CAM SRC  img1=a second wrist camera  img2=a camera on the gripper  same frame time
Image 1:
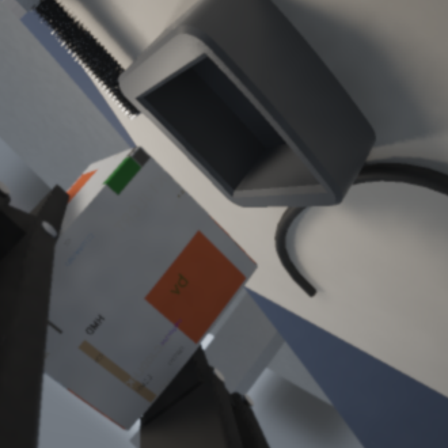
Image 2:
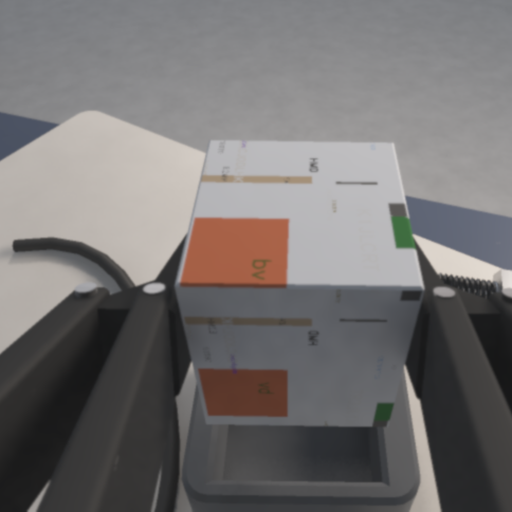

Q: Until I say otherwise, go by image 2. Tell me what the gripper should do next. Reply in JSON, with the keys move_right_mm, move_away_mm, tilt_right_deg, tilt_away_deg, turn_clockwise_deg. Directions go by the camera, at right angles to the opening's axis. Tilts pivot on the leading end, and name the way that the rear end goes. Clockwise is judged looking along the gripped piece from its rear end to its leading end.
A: {"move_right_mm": 0.3, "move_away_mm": 0.0, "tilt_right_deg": 0, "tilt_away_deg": 0, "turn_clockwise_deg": 0}
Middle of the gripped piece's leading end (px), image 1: (167, 208)
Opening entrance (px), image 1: (222, 138)
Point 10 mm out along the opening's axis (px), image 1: (207, 158)
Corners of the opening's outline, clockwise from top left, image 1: (139, 100), (206, 58), (319, 188), (231, 194)
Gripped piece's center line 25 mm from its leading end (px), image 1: (121, 264)
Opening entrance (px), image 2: (298, 397)
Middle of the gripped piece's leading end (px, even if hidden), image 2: (298, 347)
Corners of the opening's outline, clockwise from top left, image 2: (229, 331), (368, 332), (383, 480), (211, 477)
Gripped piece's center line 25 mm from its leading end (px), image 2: (298, 300)
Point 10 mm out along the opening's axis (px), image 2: (298, 384)
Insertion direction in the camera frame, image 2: [-0.01, 0.75, 0.66]
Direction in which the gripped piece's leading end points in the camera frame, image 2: [-0.01, 0.75, 0.66]
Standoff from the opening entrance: 3.39 cm
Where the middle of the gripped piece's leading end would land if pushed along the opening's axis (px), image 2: (297, 397)
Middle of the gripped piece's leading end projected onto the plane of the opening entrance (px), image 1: (222, 139)
